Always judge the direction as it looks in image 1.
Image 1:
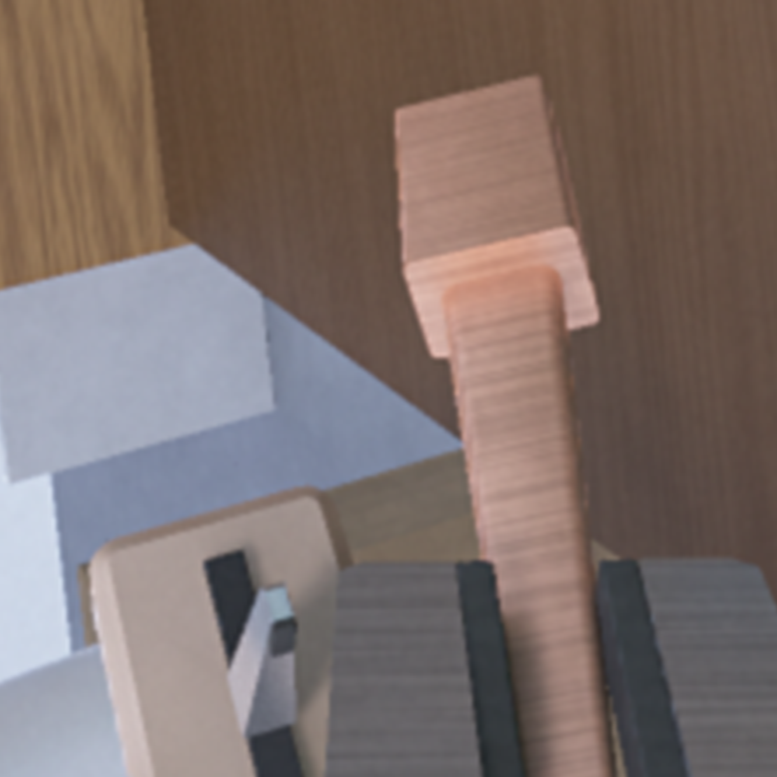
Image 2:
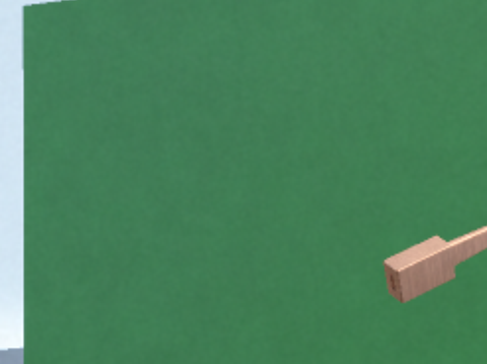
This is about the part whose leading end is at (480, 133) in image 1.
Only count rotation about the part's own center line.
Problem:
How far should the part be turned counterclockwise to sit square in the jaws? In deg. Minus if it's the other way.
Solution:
-16
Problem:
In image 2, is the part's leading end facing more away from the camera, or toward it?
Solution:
Toward
